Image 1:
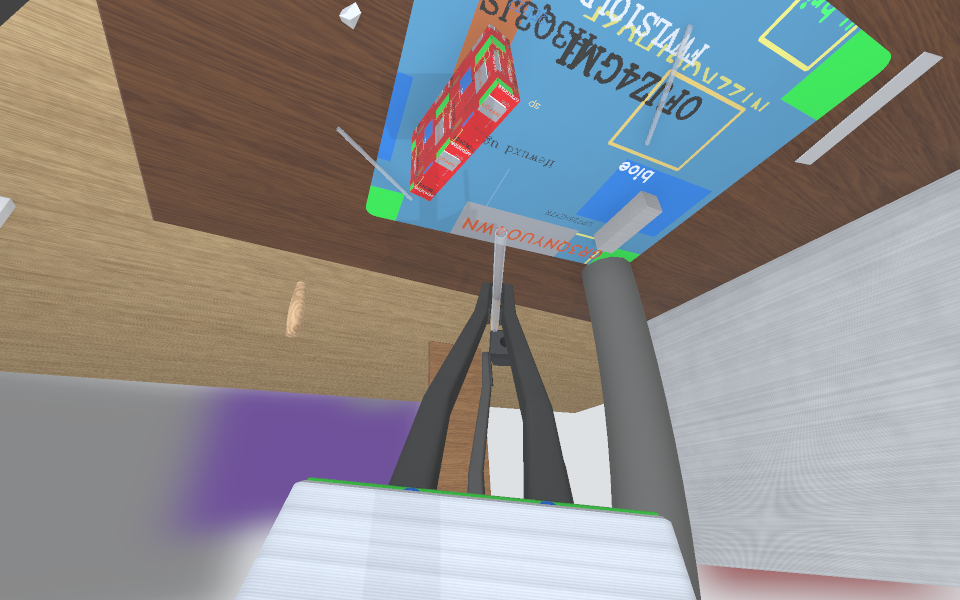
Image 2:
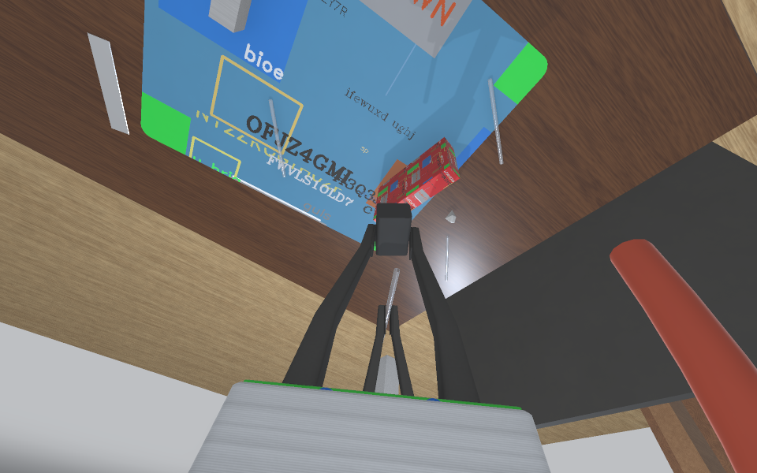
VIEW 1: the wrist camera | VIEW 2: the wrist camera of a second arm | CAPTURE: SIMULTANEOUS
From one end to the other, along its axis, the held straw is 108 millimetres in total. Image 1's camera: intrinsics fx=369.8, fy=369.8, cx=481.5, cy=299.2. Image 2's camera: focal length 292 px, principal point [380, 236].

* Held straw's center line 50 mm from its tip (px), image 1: [496, 296]
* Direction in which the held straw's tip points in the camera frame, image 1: [0.01, 0.41, 0.91]
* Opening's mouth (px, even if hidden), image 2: [390, 249]
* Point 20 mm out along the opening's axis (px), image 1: [504, 331]
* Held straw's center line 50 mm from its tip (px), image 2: [387, 310]
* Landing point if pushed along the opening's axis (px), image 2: [399, 248]
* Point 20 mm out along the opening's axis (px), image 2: [389, 268]
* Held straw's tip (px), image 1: [494, 328]
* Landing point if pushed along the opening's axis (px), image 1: [496, 339]
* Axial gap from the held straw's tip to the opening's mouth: 2.22 cm

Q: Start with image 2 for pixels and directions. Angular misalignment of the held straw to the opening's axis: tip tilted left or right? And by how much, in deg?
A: Right, 5°
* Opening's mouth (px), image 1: [505, 341]
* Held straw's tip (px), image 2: [397, 269]

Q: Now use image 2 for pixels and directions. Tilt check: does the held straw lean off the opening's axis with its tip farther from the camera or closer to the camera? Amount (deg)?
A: Farther, 1°

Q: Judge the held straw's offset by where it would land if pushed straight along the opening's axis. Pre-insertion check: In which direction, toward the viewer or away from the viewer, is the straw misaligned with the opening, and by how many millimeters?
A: Away from the viewer, 2.1 mm

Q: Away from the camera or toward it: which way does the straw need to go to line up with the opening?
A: toward
